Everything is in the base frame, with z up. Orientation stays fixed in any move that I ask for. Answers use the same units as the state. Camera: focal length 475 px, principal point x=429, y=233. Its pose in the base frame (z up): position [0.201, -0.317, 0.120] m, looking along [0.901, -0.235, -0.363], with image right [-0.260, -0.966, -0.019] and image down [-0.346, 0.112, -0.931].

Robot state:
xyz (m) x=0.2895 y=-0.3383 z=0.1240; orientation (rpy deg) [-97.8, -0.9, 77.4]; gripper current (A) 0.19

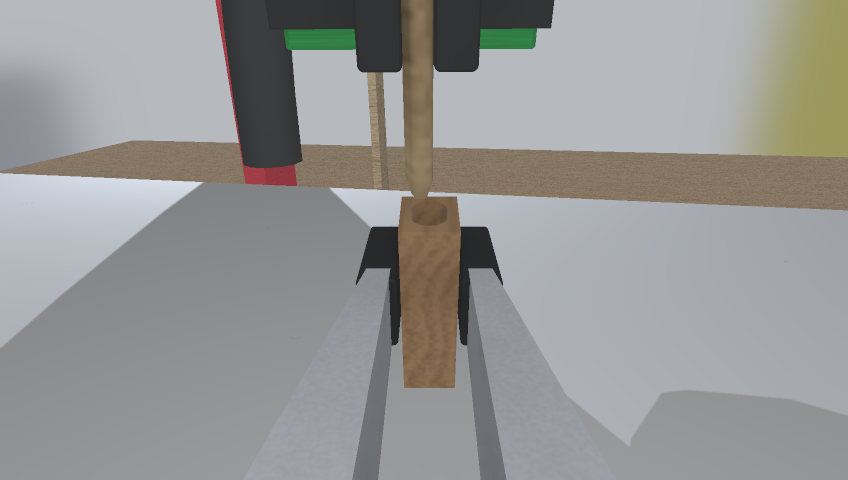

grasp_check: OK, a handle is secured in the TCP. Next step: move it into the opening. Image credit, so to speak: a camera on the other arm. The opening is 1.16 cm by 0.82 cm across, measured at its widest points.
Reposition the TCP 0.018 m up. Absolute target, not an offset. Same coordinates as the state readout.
x=0.2895 y=-0.3383 z=0.1420
